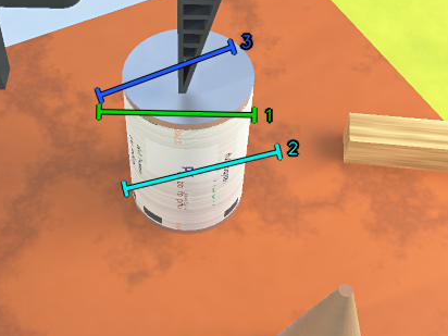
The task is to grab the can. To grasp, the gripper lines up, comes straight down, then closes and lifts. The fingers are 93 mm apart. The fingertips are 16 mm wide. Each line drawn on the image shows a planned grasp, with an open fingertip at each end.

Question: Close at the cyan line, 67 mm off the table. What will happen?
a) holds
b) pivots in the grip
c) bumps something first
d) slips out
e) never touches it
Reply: d
